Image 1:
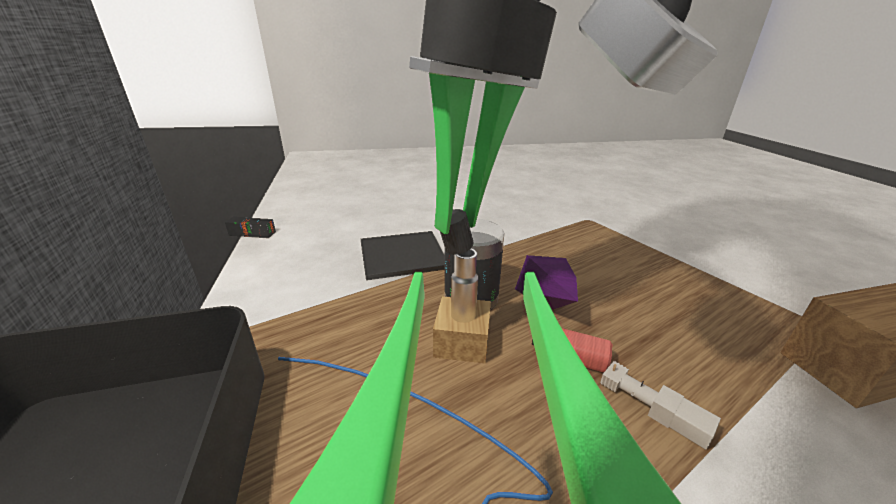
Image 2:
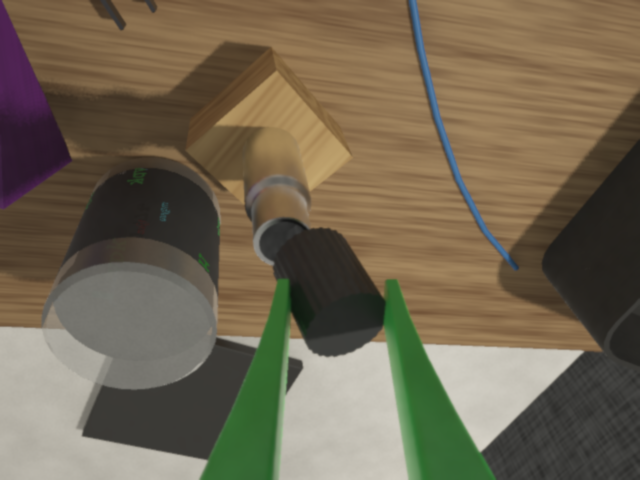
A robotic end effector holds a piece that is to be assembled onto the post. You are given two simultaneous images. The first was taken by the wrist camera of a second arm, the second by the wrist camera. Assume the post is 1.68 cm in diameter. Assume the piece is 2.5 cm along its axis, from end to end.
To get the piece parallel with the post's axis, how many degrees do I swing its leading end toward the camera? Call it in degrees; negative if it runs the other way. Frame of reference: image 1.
5
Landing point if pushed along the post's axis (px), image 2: (307, 242)
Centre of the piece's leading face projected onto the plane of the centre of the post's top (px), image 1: (459, 255)

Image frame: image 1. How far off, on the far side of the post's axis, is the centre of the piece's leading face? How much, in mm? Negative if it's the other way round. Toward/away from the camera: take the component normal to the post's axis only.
-4.5

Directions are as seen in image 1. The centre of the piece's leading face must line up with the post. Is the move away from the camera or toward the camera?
Away
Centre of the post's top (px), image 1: (465, 252)
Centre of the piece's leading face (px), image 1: (459, 245)

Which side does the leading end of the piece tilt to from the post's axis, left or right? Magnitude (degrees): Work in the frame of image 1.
Right, 15°

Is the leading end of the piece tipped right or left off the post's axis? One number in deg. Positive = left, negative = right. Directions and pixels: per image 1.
-15
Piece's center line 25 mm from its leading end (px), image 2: (347, 326)
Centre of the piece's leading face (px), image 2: (310, 259)
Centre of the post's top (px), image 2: (283, 243)
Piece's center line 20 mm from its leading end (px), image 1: (453, 222)
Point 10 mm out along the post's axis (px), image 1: (466, 241)
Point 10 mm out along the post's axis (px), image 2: (286, 264)

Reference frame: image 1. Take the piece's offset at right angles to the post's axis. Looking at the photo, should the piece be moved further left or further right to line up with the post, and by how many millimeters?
Further right, 4.9 mm
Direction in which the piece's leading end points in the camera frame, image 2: [-0.36, -0.61, 0.71]

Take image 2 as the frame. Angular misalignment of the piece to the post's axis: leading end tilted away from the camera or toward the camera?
Toward

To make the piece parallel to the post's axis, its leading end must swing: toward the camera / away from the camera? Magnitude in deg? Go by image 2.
Away, 9°
